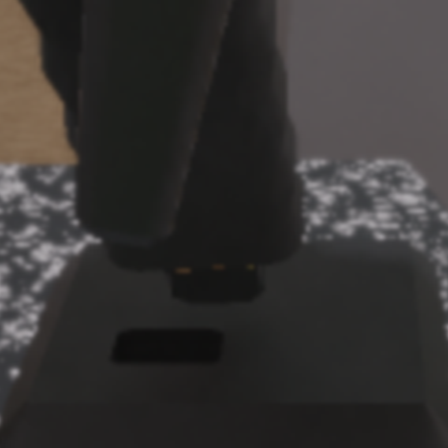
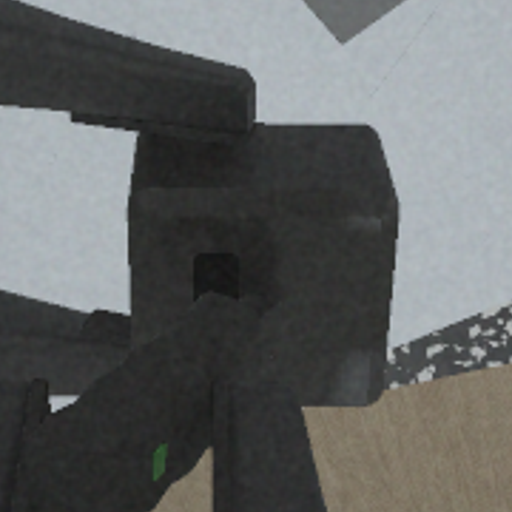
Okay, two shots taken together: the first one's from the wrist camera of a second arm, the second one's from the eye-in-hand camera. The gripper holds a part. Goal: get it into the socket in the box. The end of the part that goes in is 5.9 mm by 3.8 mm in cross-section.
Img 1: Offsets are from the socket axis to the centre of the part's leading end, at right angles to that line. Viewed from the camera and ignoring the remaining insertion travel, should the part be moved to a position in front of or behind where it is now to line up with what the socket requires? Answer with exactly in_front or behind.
in_front
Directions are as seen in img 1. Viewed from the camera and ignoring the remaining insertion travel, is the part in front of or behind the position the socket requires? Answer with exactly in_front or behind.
behind
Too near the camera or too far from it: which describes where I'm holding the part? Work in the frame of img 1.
Too far from it.
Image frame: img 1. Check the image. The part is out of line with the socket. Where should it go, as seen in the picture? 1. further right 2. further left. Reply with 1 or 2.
2
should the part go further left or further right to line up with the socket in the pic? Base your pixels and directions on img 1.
further left
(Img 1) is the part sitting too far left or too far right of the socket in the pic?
too far right
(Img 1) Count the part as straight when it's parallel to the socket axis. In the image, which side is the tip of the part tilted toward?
Right
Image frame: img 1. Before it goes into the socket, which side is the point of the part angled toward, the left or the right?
It's angled toward the right.
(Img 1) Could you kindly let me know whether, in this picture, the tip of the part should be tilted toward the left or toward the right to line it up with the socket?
The tip should be tilted toward the left.
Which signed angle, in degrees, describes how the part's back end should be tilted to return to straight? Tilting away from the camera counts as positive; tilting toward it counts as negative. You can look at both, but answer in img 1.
+32°
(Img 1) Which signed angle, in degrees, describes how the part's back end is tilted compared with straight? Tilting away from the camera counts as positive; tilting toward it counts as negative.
-32°
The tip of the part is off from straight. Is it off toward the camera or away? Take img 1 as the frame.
away
